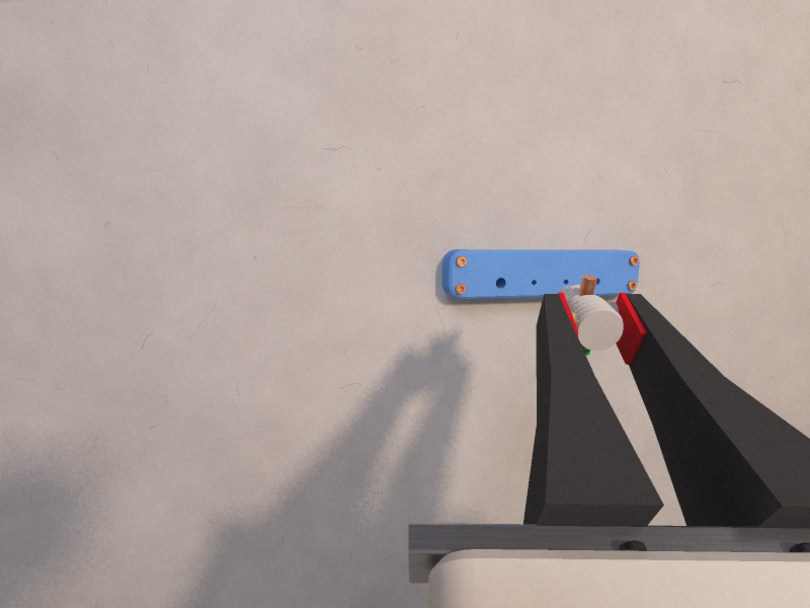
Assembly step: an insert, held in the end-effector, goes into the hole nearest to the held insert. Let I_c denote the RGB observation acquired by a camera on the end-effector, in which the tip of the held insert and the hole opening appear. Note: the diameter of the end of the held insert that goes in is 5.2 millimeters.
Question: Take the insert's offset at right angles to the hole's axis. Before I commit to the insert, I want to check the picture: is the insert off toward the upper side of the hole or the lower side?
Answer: It's off toward the upper side in the picture.

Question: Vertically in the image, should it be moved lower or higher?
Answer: Lower

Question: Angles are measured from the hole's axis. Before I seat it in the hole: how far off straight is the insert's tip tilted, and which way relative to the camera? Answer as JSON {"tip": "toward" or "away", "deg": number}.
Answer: {"tip": "away", "deg": 11}

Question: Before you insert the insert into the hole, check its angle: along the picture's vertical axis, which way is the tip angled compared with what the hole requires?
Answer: Up
